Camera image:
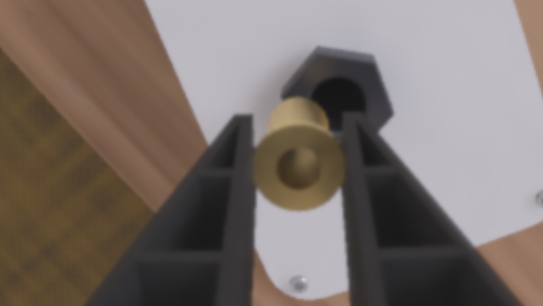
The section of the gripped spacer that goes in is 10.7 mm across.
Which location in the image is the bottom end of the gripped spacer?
(297, 125)
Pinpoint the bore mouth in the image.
(338, 105)
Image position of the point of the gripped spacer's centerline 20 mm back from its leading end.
(298, 165)
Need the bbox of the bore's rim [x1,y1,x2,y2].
[309, 78, 366, 132]
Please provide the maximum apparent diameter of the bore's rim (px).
57 px
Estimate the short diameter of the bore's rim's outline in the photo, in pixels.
54 px
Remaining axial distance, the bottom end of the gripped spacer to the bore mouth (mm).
8.2 mm
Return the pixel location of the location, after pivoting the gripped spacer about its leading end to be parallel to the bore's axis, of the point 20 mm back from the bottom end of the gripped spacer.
(294, 166)
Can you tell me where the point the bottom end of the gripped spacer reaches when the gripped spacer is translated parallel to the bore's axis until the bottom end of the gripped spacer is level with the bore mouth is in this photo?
(299, 112)
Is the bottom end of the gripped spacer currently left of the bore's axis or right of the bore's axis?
left
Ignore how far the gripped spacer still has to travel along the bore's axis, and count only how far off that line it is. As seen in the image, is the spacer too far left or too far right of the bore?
Too far left
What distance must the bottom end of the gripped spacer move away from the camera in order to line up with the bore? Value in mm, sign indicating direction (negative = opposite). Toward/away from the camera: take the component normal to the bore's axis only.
-1.4
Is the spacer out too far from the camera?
Yes
